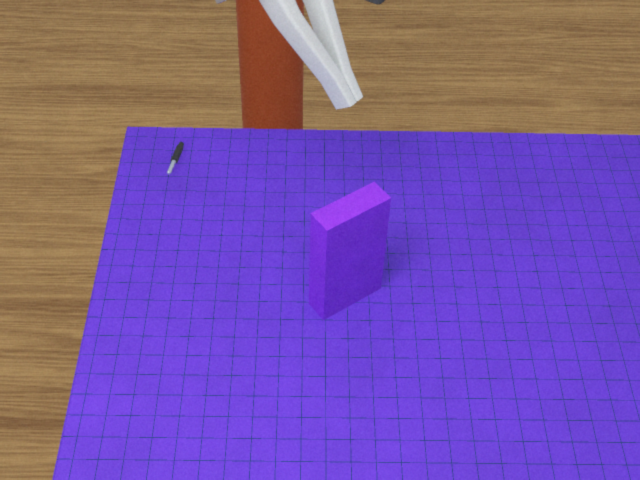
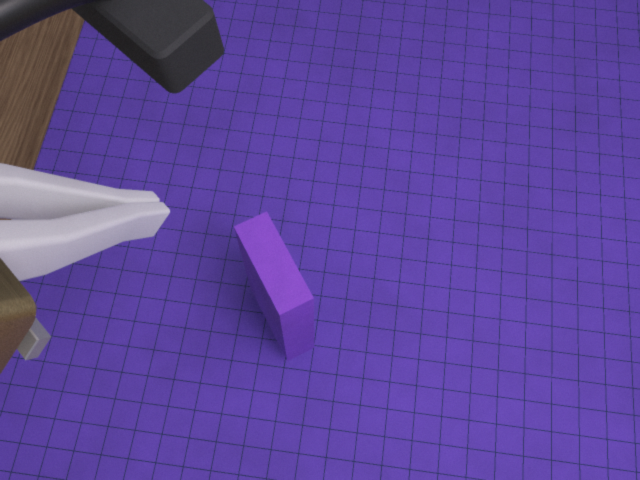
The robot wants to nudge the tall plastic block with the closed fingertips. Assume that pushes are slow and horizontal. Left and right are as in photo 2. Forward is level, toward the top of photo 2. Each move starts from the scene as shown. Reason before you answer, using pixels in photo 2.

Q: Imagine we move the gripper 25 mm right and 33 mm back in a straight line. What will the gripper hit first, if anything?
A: Path of the gripper's tip: (151, 214) to (196, 274)
Height above the table: 165 mm to 165 mm
Nothing is in the way.
Answer: Nothing

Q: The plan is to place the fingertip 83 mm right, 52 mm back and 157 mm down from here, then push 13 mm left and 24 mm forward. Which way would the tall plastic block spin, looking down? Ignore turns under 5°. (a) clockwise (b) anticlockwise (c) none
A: Center of mass: (277, 292)
Path: (313, 378) to (296, 343)
The line of the push goes through the center of mass.
That leaves almost no lever to turn it.
Answer: c
